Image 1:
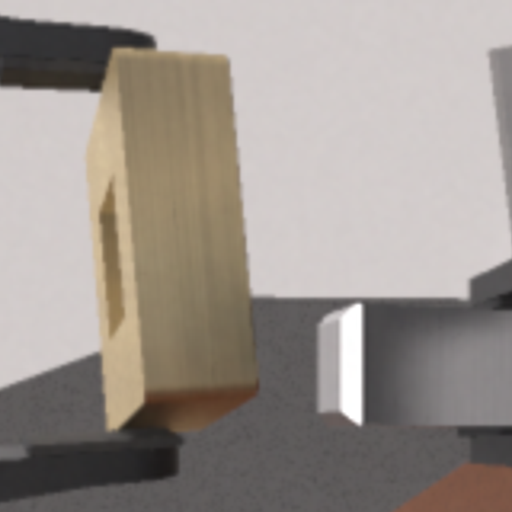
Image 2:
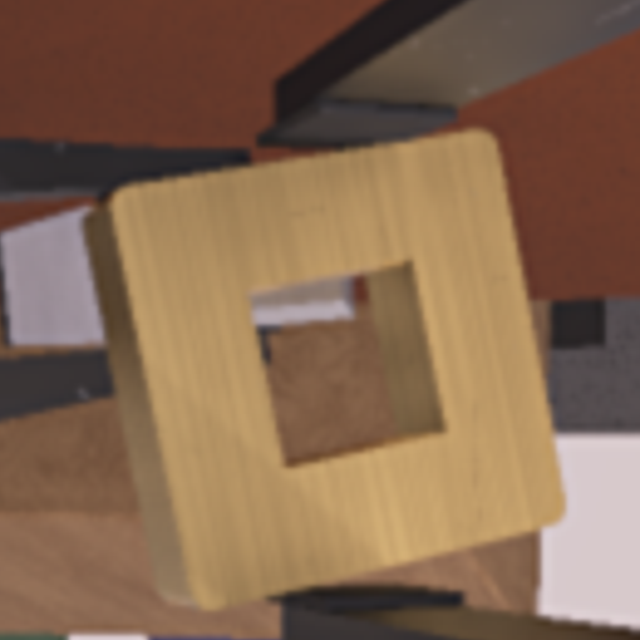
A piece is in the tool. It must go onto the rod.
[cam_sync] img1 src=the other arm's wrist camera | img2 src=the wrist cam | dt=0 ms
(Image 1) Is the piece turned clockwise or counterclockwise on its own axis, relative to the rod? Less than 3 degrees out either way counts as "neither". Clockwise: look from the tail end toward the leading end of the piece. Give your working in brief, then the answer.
Across its leading end, its midline runs from (199, 109) to (227, 415)
Matched to the rod, that would run from (202, 105) to (224, 416)
So it's rolled about 5° counterclockwise
Final answer: Counterclockwise
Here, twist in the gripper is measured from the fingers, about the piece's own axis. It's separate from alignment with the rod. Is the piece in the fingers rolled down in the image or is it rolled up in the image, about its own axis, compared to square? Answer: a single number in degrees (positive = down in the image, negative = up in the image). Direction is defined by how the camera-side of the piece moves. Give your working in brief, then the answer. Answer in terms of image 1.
Across its leading end, its midline runs from (199, 109) to (227, 415)
Square in the fingers, that would run from (205, 101) to (221, 416)
So it's rolled about 11° up in the image
Final answer: -11
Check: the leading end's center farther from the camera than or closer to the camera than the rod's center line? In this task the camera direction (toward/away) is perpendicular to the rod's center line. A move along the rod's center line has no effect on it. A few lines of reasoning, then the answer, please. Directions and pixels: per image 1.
Image 1: leading end at (213, 261), rod at (329, 367)
Image 2: leading end at (305, 370), rod at (286, 250)
Let g be the gap along the axis, d the offset away from image 1's camera, and s the offset downward in image 1
s ≈ -13.7 mm
In image 1 it looks 15.5 mm out along the axis: 0.96 g + 0.27 d + 0.01 s = 15.5
In image 2 it looks 0.0 mm out along the axis: 0.34 g + 0.93 d + 0.17 s = 0.0
Solving: g = 17.4 mm, d = -3.8 mm
Final answer: Closer
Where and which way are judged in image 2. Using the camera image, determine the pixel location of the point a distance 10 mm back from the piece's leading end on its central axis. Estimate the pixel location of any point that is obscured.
(338, 364)
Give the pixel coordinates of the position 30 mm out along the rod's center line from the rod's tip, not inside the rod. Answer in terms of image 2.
(387, 234)
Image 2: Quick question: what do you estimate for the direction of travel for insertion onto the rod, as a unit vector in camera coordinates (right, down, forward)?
[-0.36, -0.05, 0.93]
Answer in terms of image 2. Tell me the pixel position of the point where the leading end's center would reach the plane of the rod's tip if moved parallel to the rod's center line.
(252, 369)
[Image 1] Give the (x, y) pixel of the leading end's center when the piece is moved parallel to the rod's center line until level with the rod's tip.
(340, 269)
